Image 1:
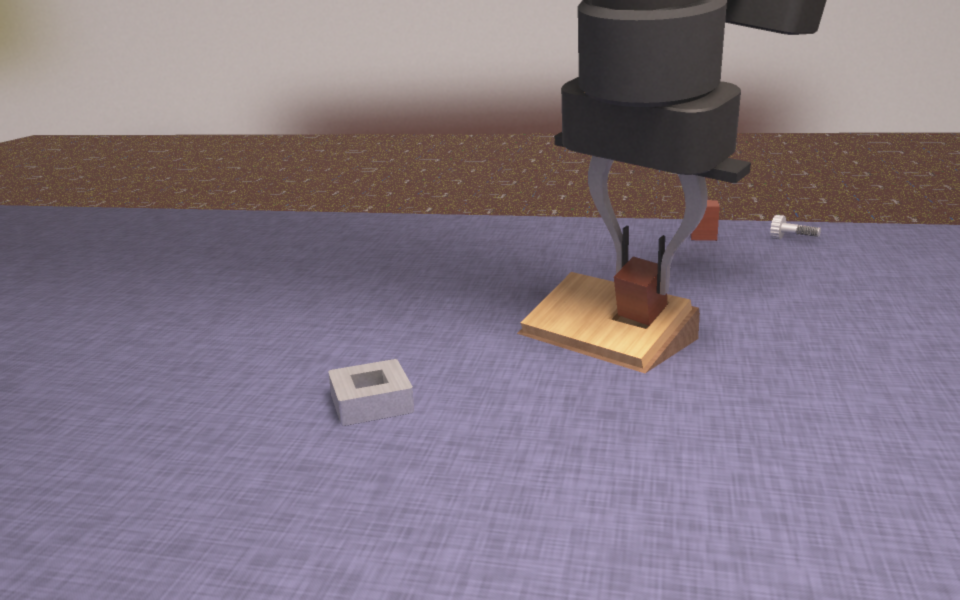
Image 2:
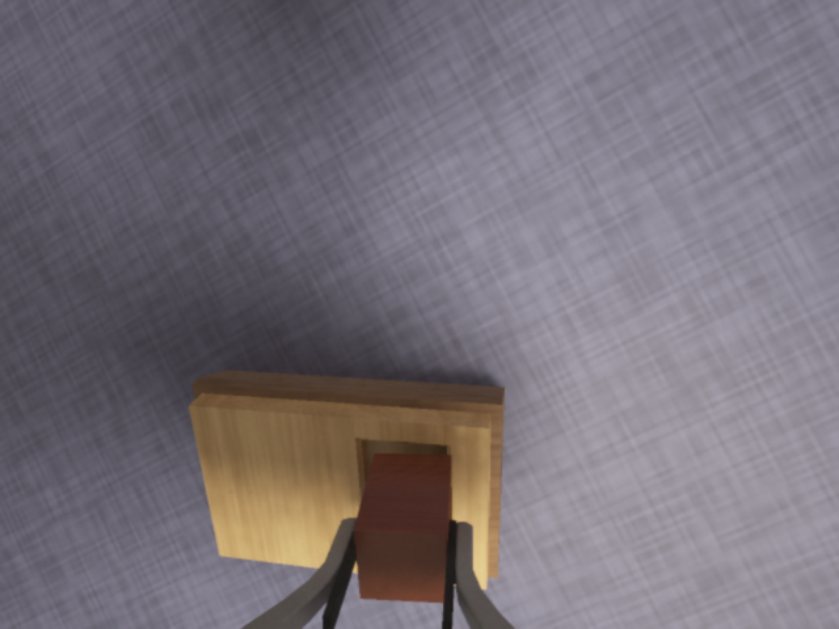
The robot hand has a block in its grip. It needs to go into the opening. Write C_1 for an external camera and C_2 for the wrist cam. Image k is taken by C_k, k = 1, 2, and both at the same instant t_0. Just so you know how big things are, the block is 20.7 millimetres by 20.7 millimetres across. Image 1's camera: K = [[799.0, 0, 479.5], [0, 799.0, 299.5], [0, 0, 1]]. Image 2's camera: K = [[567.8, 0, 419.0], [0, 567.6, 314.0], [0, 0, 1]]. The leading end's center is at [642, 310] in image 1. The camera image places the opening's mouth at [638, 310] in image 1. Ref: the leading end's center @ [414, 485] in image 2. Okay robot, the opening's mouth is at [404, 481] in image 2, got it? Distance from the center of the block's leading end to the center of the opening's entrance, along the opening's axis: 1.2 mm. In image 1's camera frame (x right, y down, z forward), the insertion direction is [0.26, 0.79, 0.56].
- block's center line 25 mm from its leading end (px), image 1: [639, 276]
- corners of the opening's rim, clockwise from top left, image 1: [631, 294], [666, 302], [645, 327], [610, 317]
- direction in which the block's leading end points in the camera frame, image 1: [0.19, 0.76, 0.62]
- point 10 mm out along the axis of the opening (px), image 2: [396, 506]
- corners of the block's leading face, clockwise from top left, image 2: [374, 452], [451, 454], [452, 517], [378, 514]
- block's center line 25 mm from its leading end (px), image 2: [403, 554]
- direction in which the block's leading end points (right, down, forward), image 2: [0.09, -0.37, 0.93]
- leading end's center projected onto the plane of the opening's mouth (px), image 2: [414, 482]
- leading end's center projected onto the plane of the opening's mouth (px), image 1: [643, 311]

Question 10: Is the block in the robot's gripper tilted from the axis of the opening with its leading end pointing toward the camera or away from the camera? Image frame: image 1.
away

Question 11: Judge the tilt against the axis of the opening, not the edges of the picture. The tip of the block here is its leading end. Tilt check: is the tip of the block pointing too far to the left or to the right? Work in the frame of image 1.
left

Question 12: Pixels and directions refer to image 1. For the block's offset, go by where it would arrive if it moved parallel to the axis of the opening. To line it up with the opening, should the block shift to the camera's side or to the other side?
the other side

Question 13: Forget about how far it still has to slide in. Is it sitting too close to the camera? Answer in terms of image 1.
Yes

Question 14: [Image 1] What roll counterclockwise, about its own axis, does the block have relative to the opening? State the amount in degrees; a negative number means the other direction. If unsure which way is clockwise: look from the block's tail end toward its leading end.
0

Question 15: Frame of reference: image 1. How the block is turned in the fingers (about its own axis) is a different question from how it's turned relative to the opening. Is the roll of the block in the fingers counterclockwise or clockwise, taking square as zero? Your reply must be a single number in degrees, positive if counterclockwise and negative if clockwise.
0

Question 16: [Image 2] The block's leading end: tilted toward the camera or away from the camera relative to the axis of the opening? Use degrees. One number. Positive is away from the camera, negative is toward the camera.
1
